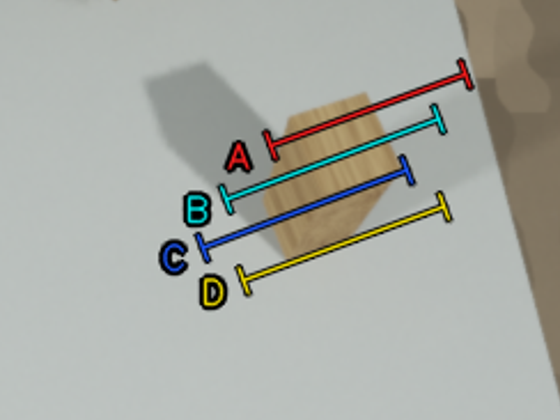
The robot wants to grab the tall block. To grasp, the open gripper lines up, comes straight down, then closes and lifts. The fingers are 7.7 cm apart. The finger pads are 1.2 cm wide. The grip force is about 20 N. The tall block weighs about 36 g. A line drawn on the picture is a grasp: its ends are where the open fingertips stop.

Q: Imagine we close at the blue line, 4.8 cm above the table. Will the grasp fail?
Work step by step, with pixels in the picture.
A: Open fingertips: (202, 247) and (407, 170)
Way in: clear.
The fingers overlap it by 3.7 cm from their tips.
Width at the pads: 2.9 cm
Once gripped, the pads press on it head-on.
Weight: about 36 g
Center of mass: (322, 186), 0.6 cm horizontally from the middle of where it's gripped
The pads can hold that.
Answer: No
